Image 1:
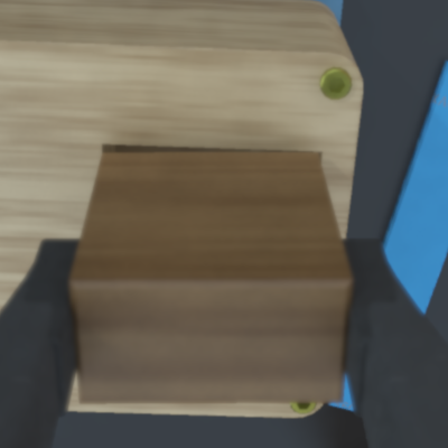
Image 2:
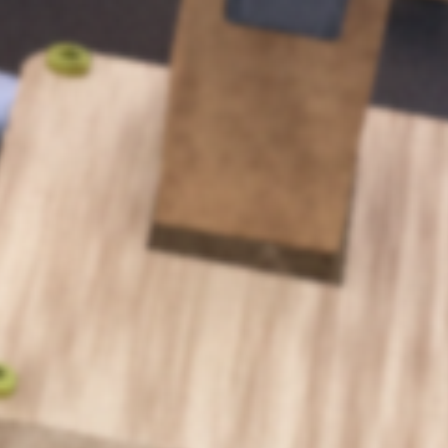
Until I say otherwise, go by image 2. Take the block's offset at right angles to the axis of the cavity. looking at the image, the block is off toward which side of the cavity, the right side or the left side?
the left side
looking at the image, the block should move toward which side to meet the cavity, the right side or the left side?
the right side
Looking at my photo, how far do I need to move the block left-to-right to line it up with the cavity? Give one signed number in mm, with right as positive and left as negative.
+1.4 mm
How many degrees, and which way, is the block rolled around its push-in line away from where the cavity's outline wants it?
2° counterclockwise.
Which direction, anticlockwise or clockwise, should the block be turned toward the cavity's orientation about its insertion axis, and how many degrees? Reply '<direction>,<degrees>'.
clockwise,2
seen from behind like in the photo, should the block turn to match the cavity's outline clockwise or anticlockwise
clockwise
